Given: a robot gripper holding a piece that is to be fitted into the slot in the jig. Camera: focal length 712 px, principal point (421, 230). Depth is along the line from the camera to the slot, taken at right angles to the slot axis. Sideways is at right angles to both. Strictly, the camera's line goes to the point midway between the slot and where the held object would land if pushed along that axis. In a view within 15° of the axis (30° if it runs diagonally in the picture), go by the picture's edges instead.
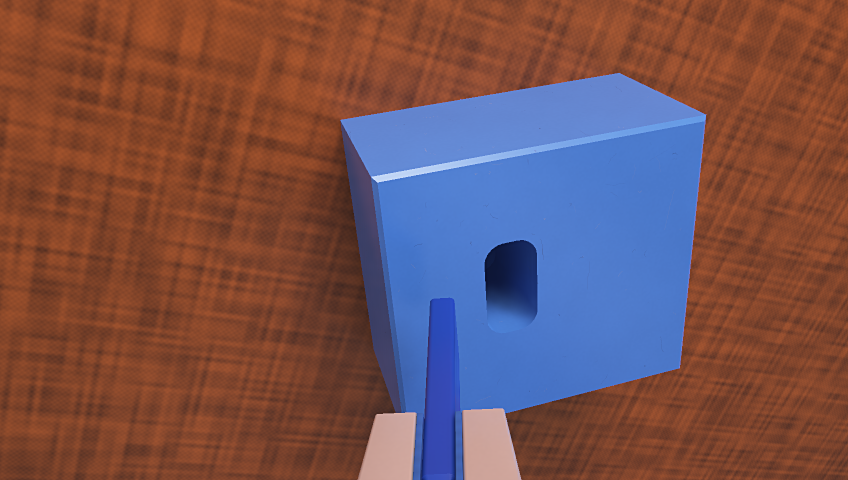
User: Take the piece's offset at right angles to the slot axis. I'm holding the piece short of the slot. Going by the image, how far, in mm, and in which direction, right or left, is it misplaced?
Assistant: 16.9 mm, left
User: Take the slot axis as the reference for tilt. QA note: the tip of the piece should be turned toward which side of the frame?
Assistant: Left
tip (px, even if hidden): (444, 329)
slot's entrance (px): (511, 288)
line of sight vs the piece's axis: 34°
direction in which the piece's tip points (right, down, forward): [0.04, -0.45, 0.89]
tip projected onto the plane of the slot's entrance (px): (430, 301)
